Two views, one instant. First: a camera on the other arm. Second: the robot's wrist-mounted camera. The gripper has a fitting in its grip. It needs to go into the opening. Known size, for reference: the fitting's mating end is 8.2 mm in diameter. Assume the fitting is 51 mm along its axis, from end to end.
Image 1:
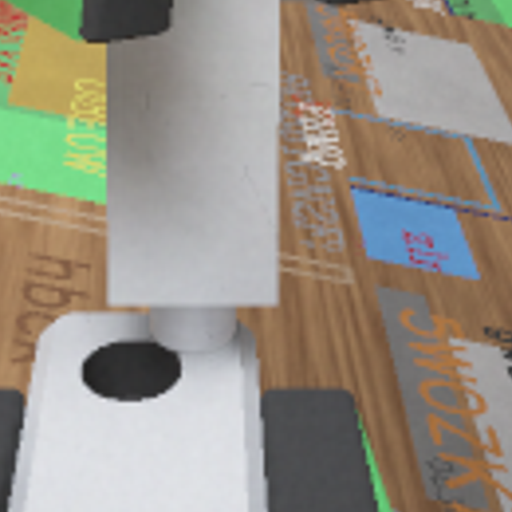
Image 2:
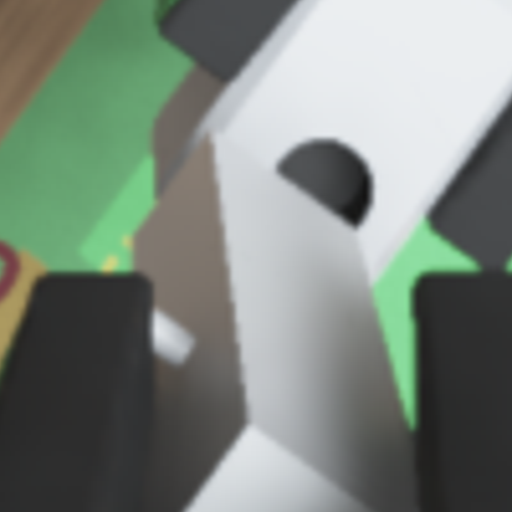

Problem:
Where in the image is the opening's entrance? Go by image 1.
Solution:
(131, 369)

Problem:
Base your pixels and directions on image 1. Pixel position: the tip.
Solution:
(192, 328)

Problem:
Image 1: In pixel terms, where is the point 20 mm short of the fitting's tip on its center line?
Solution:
(192, 127)

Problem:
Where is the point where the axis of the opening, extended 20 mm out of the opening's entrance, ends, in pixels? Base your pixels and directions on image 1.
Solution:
(129, 163)

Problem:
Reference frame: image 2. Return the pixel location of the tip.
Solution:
(239, 203)

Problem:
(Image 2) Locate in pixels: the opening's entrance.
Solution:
(321, 191)

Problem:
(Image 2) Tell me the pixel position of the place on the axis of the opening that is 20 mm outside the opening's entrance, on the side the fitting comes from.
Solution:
(349, 304)

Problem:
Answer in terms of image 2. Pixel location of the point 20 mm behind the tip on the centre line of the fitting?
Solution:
(257, 318)

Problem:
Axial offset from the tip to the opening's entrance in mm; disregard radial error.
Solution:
1.3 mm

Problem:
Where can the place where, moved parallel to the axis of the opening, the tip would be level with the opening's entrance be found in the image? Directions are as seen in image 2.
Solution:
(238, 196)

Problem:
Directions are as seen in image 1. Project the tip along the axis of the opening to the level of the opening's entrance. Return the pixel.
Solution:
(192, 341)

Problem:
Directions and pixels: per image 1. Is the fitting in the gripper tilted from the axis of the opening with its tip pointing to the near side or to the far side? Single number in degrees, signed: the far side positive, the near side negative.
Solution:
0

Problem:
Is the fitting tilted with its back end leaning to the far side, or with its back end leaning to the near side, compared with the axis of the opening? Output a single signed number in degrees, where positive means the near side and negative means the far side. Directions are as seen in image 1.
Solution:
0
